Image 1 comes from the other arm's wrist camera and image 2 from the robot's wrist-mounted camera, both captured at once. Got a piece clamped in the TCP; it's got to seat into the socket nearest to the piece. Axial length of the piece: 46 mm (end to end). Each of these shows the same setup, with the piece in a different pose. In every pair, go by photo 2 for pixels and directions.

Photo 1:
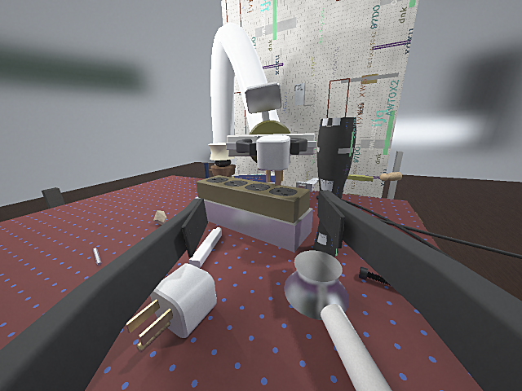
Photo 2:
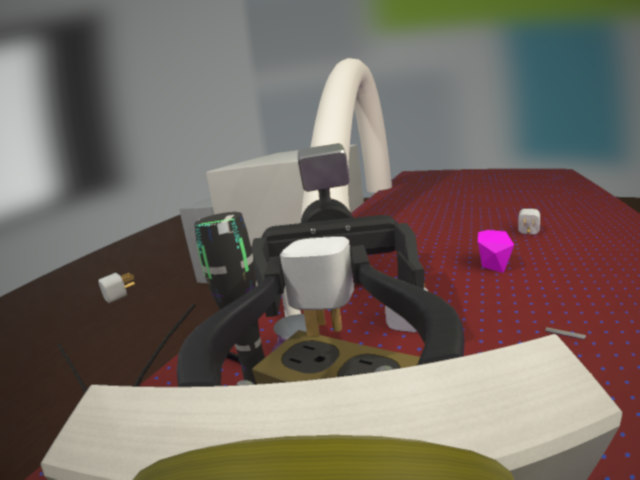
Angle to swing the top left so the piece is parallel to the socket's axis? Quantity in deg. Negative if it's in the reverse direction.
1
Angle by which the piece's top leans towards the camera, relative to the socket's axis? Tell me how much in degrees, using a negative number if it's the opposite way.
-6
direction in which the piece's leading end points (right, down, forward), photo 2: [0.12, 0.97, 0.21]

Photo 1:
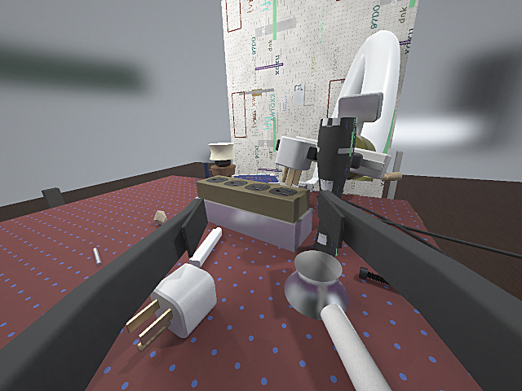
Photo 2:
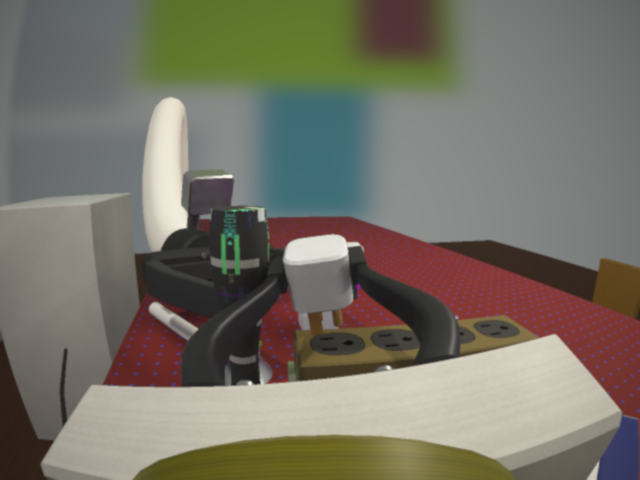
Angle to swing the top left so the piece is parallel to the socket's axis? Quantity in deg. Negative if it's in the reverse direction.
-9
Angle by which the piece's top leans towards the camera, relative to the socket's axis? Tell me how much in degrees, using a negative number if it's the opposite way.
11
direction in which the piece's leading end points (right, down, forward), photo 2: [0.14, 0.93, 0.35]

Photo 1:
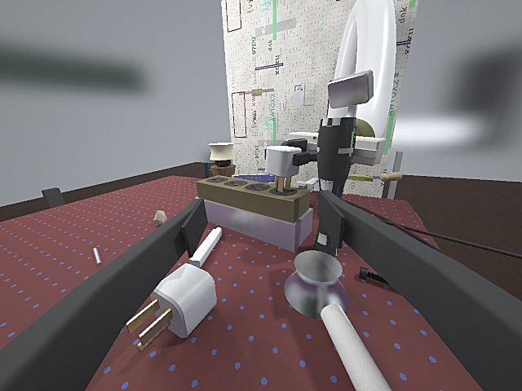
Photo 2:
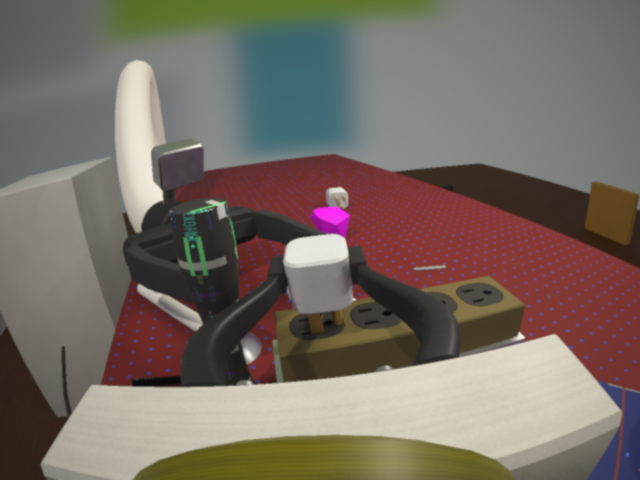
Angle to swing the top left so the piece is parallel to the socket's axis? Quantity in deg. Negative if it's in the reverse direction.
-4
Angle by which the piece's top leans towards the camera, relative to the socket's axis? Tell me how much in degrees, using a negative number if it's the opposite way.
2
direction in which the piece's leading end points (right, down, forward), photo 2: [0.13, 0.91, 0.40]
